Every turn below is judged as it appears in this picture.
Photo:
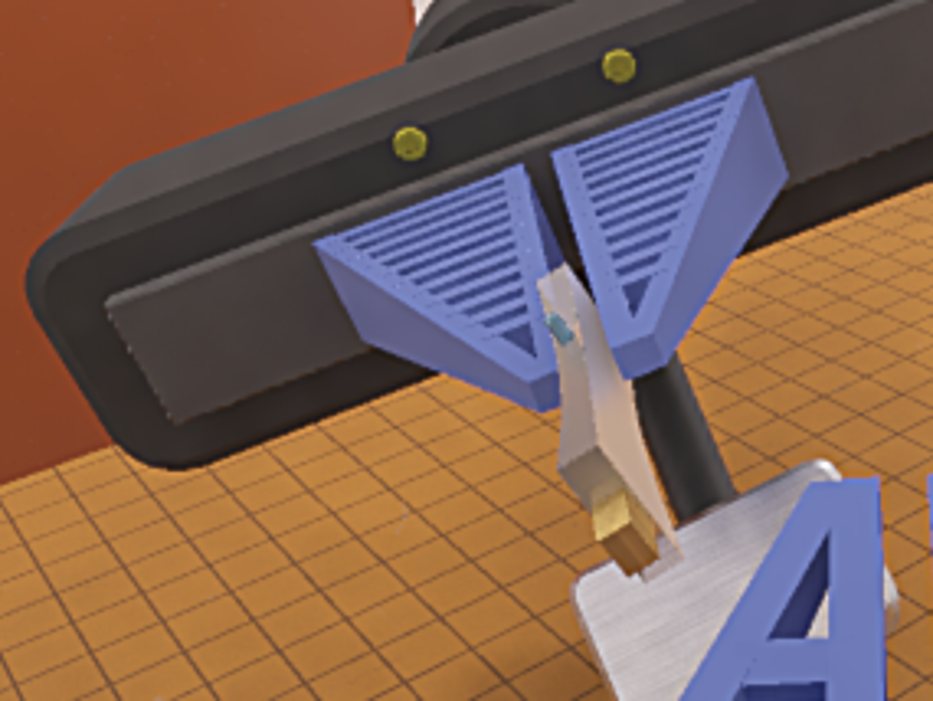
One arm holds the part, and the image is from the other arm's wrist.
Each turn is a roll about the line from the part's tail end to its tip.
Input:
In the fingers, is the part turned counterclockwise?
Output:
Yes
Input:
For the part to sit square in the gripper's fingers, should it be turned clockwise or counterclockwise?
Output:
Clockwise
